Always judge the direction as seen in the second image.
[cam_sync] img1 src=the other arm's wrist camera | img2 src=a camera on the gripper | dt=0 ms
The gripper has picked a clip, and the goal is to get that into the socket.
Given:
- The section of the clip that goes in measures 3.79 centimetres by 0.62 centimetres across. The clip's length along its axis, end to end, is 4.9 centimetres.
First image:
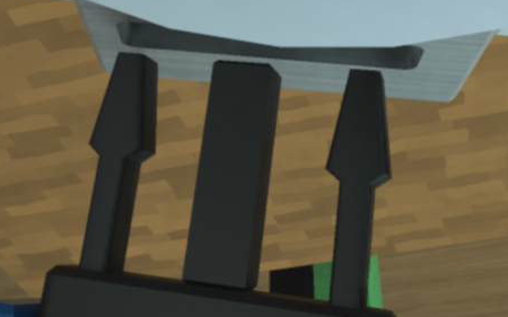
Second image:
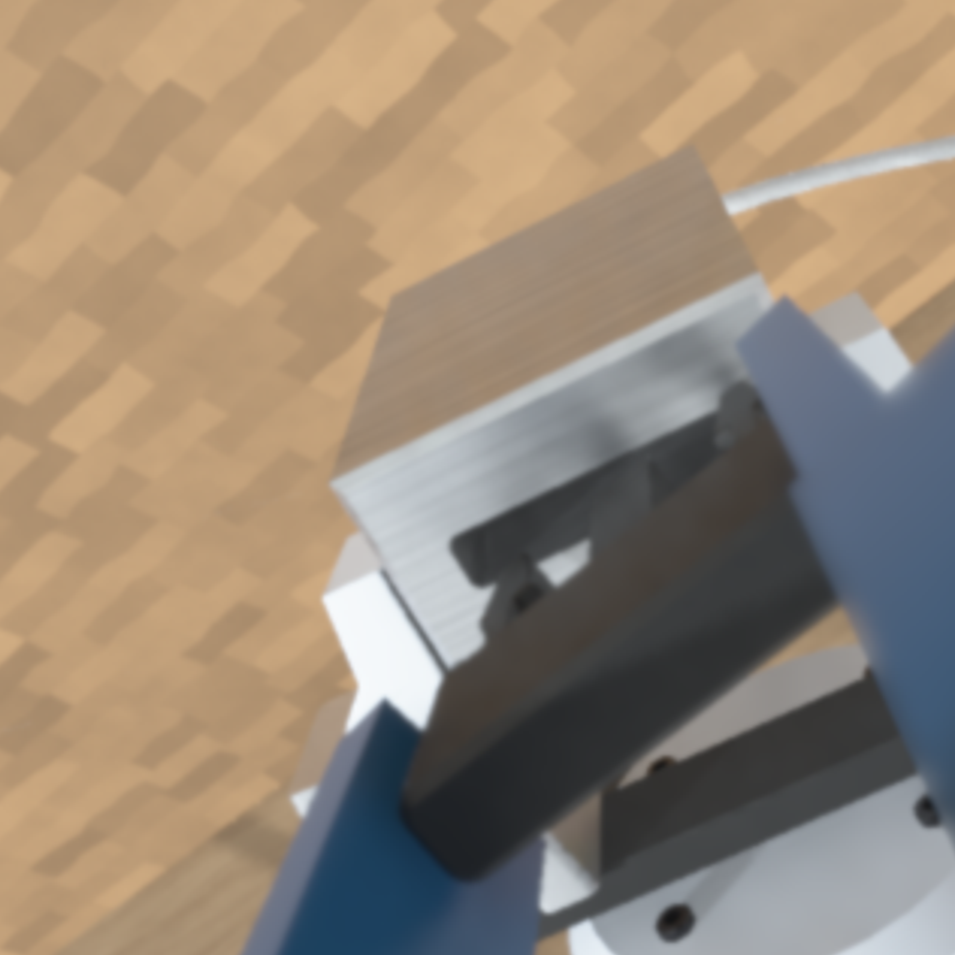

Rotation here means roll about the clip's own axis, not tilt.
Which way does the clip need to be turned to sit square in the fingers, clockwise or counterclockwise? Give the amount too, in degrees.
6° counterclockwise
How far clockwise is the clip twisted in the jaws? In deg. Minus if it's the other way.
6
